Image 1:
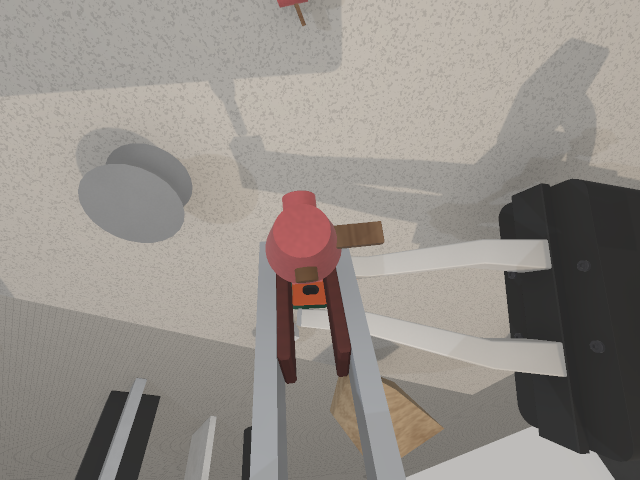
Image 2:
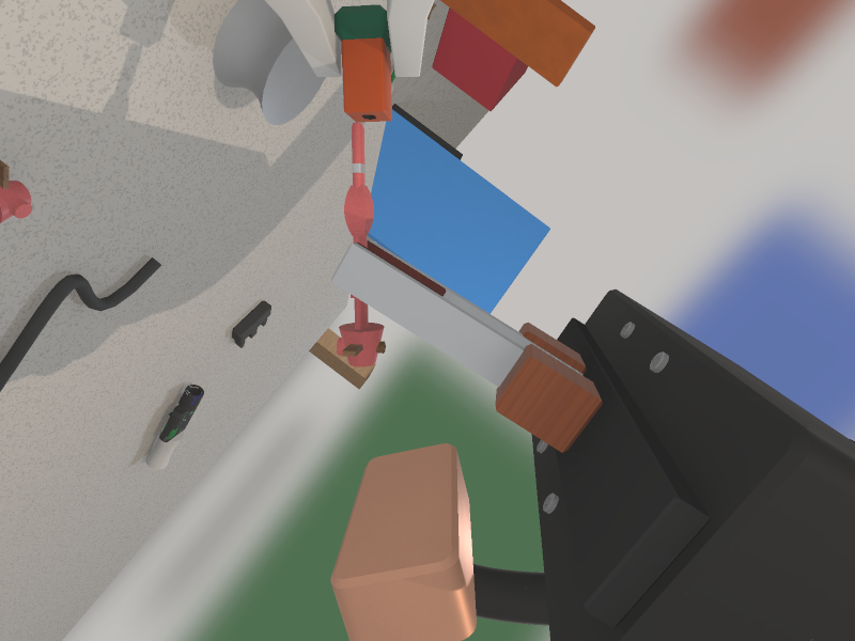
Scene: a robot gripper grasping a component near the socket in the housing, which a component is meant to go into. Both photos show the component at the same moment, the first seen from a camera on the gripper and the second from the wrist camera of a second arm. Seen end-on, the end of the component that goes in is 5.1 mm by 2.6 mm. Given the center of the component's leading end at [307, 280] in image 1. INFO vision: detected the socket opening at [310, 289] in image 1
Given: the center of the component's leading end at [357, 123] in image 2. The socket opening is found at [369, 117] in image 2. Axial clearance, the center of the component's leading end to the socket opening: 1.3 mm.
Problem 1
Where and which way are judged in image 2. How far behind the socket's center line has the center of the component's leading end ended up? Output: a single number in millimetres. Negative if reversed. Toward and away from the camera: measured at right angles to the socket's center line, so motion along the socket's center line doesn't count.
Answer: 2
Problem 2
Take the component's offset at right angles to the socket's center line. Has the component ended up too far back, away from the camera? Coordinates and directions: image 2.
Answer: Yes
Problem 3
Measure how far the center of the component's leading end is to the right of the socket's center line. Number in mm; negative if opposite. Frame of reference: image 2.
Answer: -3
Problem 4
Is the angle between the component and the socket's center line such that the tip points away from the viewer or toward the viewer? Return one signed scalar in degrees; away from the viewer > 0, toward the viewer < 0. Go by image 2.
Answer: -2
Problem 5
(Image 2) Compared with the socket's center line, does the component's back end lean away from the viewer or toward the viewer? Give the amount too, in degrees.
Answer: 2 deg away
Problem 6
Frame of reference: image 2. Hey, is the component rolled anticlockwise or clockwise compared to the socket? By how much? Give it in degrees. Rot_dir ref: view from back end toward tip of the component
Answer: 4 deg anticlockwise
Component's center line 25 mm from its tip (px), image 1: [306, 270]
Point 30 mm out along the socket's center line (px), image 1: [314, 283]
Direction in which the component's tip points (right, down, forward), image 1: [-0.03, 0.24, 0.97]
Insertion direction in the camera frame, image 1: [-0.06, 0.21, 0.97]
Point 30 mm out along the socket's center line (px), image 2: [372, 235]
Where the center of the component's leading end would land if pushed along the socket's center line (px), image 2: [357, 118]
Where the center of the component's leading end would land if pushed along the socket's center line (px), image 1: [307, 280]
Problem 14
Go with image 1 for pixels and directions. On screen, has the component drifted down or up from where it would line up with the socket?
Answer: Up
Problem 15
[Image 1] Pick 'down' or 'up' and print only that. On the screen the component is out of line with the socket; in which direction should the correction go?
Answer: down
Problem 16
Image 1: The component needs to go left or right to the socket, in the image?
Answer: Right
